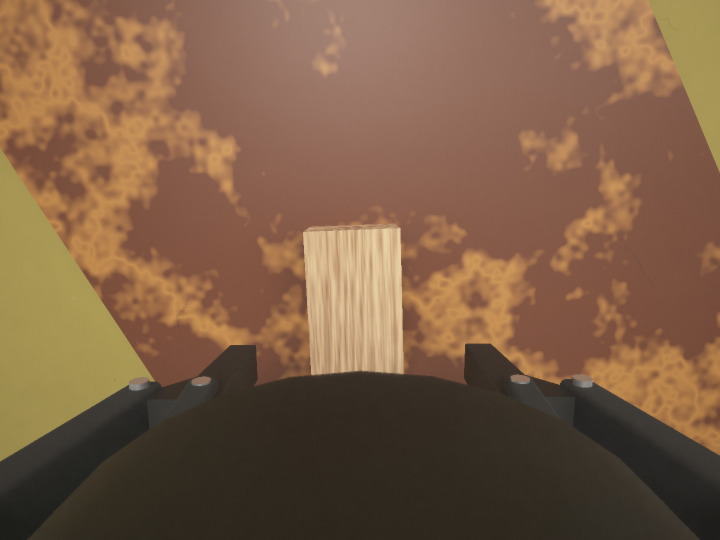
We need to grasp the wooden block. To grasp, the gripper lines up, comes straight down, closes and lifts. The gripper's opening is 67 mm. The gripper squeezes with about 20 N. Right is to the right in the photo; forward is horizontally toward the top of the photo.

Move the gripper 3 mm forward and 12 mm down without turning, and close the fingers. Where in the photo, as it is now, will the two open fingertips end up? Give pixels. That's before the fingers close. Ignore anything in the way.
(263, 341) and (456, 340)

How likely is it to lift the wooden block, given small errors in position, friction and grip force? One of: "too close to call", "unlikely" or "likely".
unlikely

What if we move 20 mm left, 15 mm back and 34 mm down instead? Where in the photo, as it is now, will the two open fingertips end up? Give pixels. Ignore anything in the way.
(226, 366) and (393, 365)

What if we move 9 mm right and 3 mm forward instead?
(285, 352) and (493, 351)

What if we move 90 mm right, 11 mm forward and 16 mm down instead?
(520, 316) and (709, 315)

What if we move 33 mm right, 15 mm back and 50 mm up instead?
(359, 510) and (662, 508)

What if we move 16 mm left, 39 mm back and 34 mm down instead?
(239, 423) and (402, 422)

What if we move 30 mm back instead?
(260, 448) and (461, 446)
